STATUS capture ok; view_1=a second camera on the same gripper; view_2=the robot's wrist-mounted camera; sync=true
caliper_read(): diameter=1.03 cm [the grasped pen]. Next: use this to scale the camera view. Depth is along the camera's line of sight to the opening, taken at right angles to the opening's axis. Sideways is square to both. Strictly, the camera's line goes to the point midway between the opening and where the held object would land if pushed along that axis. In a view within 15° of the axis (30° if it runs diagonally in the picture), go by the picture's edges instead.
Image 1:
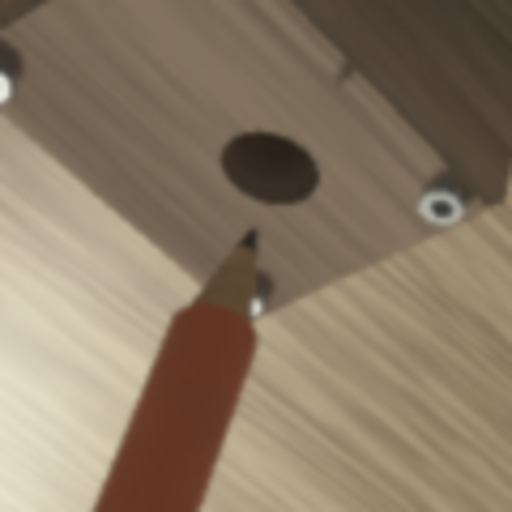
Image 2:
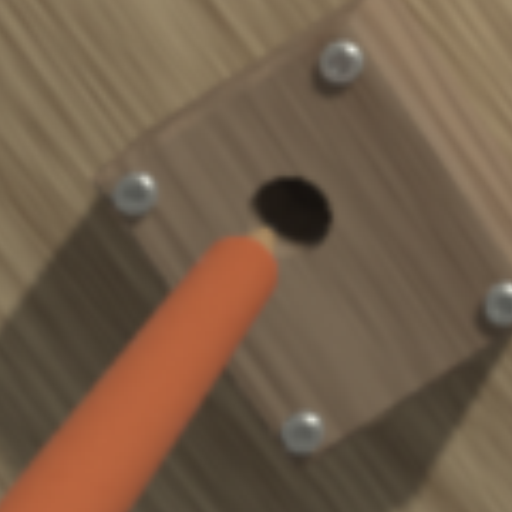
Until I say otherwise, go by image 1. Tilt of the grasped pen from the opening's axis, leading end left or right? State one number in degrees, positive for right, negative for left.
0
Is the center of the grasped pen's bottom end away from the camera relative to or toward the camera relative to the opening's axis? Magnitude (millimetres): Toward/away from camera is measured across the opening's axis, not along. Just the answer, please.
away, 1.4 mm
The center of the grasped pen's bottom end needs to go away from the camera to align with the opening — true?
no
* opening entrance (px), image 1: x=270, y=169
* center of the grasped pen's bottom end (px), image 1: x=253, y=230
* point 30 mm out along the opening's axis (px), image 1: x=205, y=338
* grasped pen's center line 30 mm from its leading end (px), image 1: x=184, y=412
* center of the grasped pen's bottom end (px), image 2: x=272, y=228
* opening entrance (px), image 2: x=289, y=216
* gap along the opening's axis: 9.9 mm
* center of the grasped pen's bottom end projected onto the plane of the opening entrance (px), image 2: x=288, y=206
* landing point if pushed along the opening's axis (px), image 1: x=273, y=178
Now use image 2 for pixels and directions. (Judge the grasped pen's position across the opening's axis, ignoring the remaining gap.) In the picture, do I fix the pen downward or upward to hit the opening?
Fix it downward in the picture.
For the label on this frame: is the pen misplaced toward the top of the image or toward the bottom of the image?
Top
